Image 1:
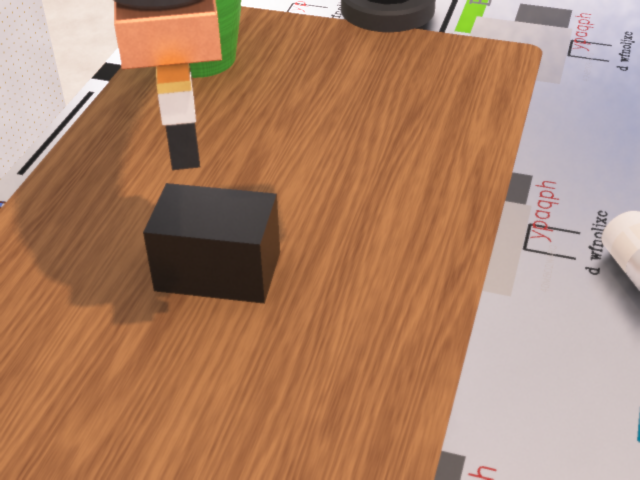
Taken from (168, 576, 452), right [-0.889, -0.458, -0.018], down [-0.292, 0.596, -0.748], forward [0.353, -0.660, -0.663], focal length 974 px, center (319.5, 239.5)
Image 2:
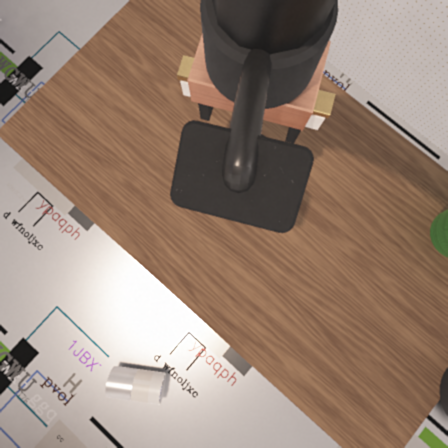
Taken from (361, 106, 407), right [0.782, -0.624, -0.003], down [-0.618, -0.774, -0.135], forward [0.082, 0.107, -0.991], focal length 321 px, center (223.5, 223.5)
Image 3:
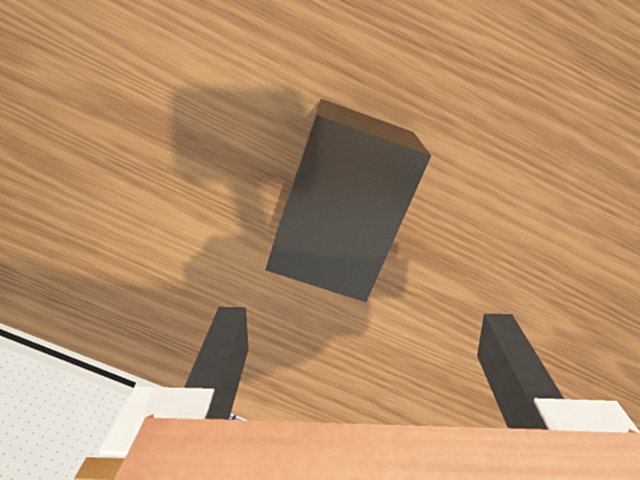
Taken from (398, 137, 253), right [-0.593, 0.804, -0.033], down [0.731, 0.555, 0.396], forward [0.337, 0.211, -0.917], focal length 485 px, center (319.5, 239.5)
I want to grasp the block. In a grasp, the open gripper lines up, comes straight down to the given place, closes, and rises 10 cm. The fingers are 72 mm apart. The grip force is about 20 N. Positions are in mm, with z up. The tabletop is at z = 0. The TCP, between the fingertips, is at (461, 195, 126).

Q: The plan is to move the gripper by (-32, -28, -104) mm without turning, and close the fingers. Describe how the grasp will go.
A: It's held firmly, and lifts cleanly.

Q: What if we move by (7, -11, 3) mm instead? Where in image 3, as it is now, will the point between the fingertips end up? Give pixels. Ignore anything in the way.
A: (320, 333)

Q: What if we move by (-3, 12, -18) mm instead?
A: (392, 312)
